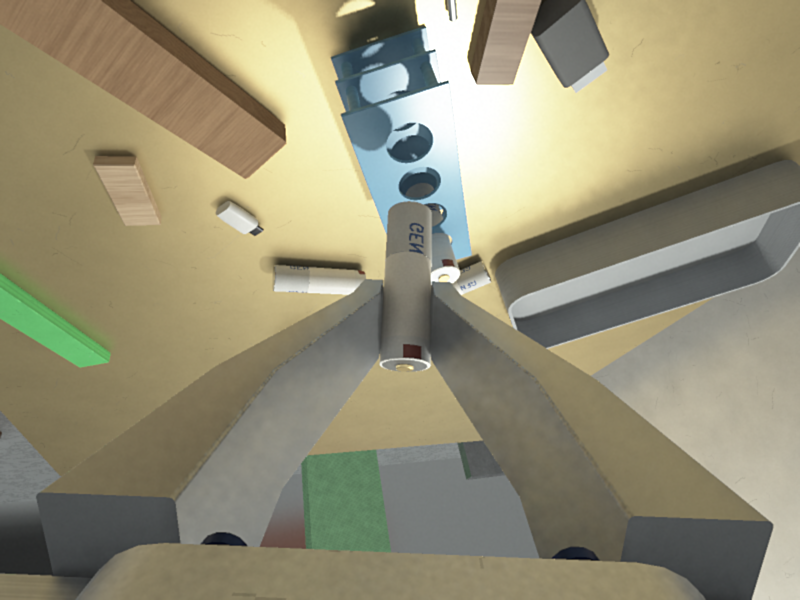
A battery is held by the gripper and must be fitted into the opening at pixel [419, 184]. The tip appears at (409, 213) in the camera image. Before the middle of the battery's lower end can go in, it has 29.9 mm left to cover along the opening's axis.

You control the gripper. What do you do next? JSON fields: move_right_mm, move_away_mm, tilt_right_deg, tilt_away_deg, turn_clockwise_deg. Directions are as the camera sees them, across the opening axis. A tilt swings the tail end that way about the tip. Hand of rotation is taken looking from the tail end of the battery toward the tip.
{"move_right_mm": 7.8, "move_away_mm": 14.8, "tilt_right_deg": 14, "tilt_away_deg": -7, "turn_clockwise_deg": 0}
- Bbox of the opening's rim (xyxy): [398, 166, 441, 200]
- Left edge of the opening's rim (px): (398, 190)
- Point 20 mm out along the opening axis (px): (428, 214)
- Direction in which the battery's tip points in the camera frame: [0.04, -0.92, 0.39]
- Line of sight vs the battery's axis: 56°
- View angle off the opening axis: 44°
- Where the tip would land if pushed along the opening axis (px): (397, 165)
